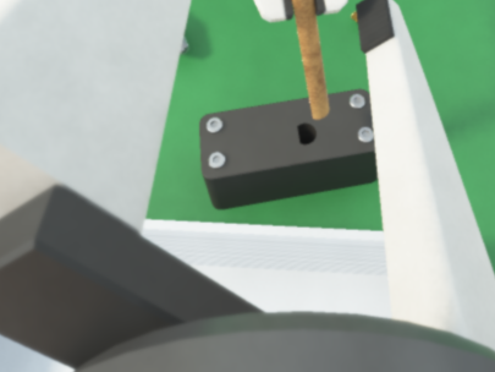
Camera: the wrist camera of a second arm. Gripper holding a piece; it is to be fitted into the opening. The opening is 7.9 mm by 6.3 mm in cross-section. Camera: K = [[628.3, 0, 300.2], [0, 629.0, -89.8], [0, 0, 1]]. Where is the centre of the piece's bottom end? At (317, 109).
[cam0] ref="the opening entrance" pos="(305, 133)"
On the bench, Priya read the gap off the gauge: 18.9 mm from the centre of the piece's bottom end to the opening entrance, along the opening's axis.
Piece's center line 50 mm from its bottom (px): (301, 8)
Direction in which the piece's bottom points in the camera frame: [0.11, 0.75, 0.65]
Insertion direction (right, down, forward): [0.03, 0.72, 0.69]
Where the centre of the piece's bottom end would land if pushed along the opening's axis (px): (318, 136)

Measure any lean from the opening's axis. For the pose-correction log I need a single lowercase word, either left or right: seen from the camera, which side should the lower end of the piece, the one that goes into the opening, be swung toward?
left

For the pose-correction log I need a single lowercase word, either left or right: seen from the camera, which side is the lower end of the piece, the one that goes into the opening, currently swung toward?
right

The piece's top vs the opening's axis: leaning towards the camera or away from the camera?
Away

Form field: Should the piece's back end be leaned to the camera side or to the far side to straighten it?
The back end should be leaned 3° to the camera side.

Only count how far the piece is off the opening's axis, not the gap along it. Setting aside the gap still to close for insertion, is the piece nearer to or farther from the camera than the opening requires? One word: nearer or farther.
nearer

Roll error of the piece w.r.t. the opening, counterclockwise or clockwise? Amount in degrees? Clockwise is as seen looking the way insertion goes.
0°
